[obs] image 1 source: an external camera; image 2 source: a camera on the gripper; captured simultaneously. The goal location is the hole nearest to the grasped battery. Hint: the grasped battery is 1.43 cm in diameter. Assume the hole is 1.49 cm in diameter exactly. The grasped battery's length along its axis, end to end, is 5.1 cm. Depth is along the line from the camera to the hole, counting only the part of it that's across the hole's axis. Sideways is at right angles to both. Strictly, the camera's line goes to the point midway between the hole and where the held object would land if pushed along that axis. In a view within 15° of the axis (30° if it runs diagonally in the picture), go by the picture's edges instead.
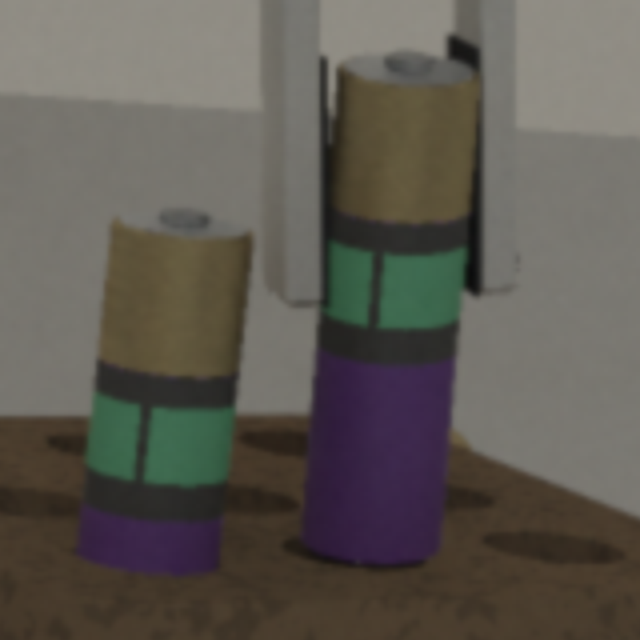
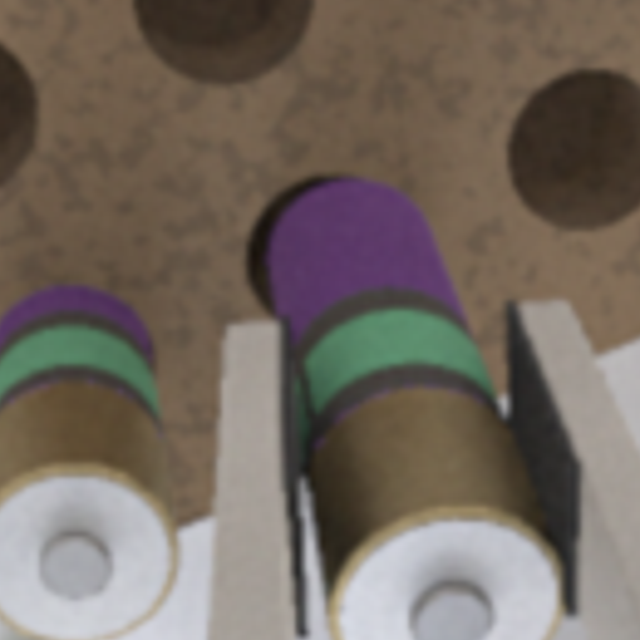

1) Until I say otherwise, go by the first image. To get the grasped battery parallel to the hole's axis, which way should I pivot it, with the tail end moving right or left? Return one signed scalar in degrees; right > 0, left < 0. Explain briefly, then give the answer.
Leading end at (370, 544)
50 mm back along its center line: (409, 68)
If it were straight, that would be at (427, 60)
The difference has a component of 17.1 px left
At about 10.07 px/mm, that's 17.1 / 10.07 = 1.7 mm
Its tail end leans asin(1.7 / 50) = 2° that way, so its leading end points right
Answer: +2
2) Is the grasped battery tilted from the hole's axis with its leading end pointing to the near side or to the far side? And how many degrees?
Far side, 6°
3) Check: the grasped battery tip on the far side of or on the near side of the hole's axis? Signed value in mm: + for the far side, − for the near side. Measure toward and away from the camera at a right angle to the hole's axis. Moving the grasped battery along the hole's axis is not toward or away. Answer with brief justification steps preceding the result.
The first image: leading end at (370, 544), hole at (353, 552)
The second image: leading end at (351, 254), hole at (330, 256)
Let g be the gap along the axis, d the offset away from the first image's camera, and s the offset to the right in the first image
s ≈ 1.6 mm
In the first image it looks 1.0 mm out along the axis: 0.98 g + 0.21 d = 1.0
In the second image it looks 0.7 mm out along the axis: 0.36 g - 0.74 d + 0.57 s = 0.7
Solving: g = 0.9 mm, d = 0.7 mm
Answer: +0.7
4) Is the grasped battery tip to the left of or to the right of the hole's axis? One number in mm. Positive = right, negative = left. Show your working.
Leading end at (370, 544), hole at (353, 552)
Gap along the axis ≈ 0.9 mm
Pushed straight in, it lands at (369, 552)
Its miss has a component of 15.6 px right
Scale that way ≈ 9.85 px/mm
Offset = 15.6 / 9.85 = 1.6 mm
Answer: +1.6
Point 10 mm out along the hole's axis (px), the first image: (365, 457)
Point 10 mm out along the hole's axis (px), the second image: (350, 296)
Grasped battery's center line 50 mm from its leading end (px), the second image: (449, 611)
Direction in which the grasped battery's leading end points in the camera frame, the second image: [-0.07, -0.49, 0.87]
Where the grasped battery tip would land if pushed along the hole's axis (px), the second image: (349, 251)
